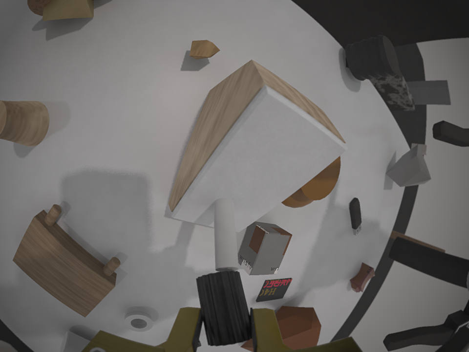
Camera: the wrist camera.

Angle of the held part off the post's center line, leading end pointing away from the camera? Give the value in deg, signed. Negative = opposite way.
0

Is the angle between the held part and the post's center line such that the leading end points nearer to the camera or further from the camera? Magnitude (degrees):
0 degrees

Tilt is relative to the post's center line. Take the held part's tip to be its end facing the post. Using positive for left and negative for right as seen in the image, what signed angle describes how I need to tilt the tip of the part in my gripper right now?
-8°

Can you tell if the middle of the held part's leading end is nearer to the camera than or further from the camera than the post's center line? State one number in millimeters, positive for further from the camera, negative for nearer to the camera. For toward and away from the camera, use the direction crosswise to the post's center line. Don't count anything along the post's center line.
0.2

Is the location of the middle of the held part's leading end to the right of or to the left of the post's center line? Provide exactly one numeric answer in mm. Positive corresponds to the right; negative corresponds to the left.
-3.3

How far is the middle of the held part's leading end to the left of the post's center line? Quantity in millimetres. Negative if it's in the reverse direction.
3.3

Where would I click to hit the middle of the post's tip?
(227, 269)

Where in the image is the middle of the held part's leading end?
(217, 276)

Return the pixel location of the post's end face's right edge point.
(238, 268)

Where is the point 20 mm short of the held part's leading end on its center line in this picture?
(229, 331)

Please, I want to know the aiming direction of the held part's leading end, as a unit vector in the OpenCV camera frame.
[-0.20, -0.75, 0.63]

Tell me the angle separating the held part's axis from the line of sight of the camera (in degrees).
79 degrees

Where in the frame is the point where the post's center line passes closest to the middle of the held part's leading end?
(227, 275)

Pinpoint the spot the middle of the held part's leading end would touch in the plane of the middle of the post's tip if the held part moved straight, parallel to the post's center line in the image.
(217, 270)
